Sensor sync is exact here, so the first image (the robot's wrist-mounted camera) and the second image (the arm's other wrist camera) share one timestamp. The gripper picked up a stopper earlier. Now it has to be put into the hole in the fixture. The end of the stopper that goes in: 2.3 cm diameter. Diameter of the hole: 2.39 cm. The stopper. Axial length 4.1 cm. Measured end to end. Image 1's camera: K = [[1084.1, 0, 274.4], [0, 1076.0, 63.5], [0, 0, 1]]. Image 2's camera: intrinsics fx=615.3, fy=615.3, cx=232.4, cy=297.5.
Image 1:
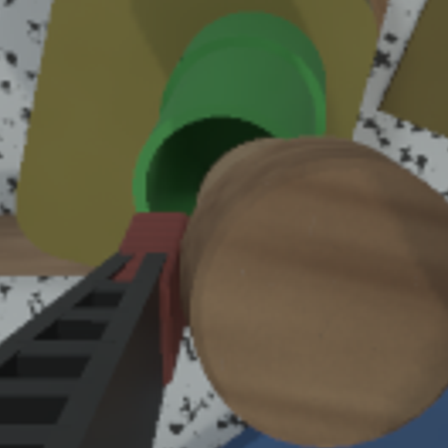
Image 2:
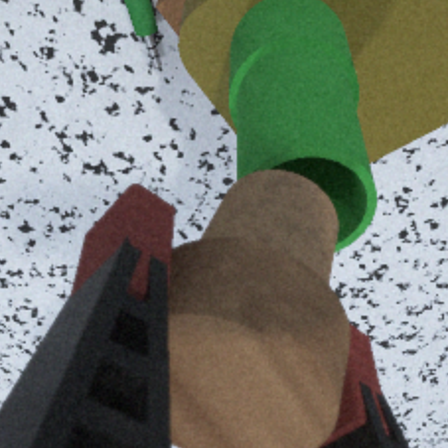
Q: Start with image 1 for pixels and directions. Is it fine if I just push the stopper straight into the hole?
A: Not yet. Swing the stopper's tail end 12 deg left and 9 deg to the far side, pivoting on its tip. Move the stopper 7.6 mm left and 2.2 mm to the far side. Then push it straight in.
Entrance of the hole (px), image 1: (222, 190)
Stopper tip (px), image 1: (270, 212)
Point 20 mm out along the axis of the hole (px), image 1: (208, 241)
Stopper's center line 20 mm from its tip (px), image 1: (300, 251)
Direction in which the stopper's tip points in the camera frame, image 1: [-0.19, -0.11, 0.98]
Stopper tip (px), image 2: (278, 222)
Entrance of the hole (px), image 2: (306, 208)
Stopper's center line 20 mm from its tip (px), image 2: (252, 294)
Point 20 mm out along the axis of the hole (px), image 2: (314, 279)
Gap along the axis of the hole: 10.3 mm
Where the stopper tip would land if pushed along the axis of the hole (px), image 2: (275, 188)
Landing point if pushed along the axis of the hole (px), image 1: (274, 187)
